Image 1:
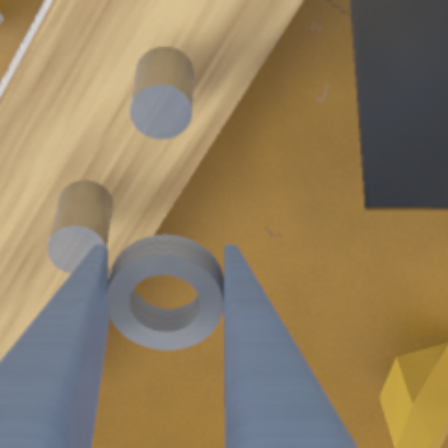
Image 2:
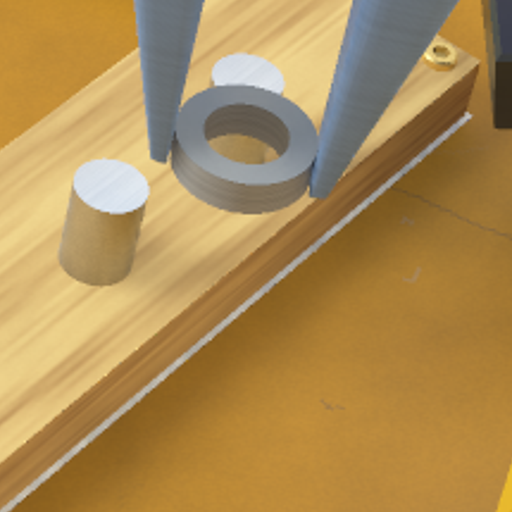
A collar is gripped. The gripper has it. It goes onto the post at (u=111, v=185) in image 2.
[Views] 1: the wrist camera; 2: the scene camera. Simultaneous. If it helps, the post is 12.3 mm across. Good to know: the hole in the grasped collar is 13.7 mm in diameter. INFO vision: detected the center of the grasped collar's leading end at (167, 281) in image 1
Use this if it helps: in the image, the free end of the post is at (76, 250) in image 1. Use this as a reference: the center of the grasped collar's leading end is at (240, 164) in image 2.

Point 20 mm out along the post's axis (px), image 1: (64, 314)
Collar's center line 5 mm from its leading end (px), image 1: (165, 297)
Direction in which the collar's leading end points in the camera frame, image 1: [0.03, -0.39, 0.92]
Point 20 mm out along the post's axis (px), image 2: (130, 95)
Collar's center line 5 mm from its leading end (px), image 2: (245, 141)
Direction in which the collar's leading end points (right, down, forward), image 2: [-0.08, 0.77, 0.64]
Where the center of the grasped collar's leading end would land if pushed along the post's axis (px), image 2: (228, 211)
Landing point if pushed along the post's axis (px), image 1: (169, 248)
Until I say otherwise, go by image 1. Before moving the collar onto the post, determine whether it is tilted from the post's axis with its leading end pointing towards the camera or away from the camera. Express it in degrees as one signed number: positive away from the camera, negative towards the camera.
-1
